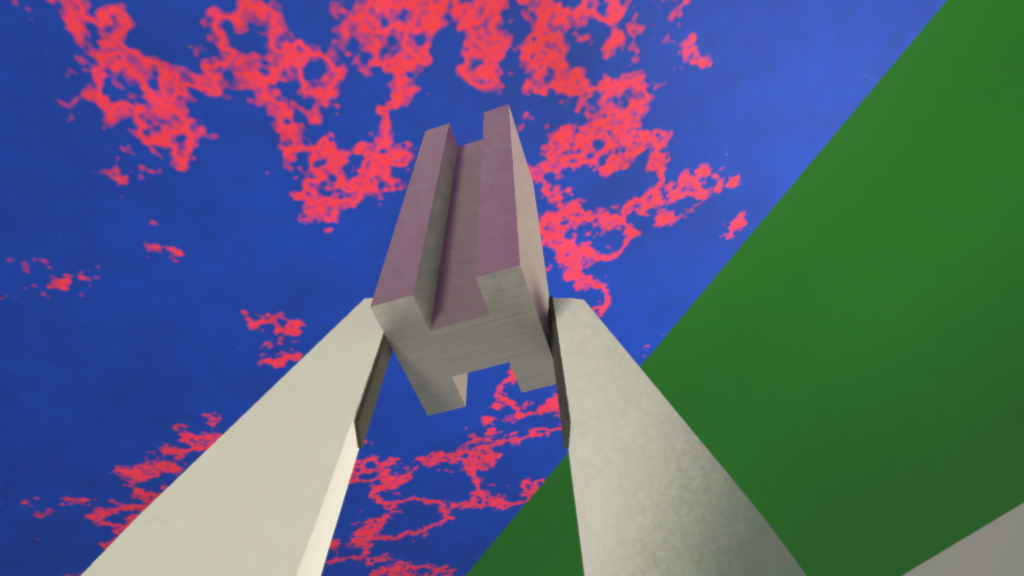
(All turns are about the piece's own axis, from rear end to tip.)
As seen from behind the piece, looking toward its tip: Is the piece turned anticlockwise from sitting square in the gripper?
yes
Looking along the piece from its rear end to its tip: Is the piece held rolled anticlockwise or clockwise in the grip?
anticlockwise
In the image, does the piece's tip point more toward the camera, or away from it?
away
